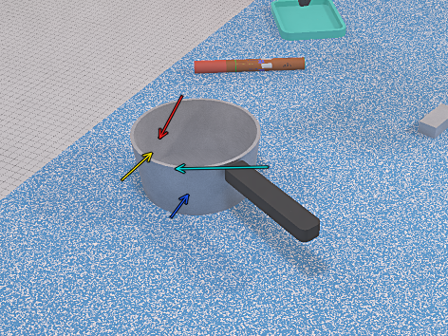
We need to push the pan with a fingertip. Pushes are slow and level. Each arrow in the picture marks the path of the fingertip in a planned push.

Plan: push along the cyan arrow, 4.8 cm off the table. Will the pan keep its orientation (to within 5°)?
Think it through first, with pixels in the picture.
The push goes from [267, 167] to [176, 168].
In the picture, it goes mostly left.
The center of mass is at [201, 165]. Projected to the push's height, it's at [200, 146].
The push's line passes below the center of mass.
Pushing left, below the center of mass, turns it clockwise.
Answer: No.
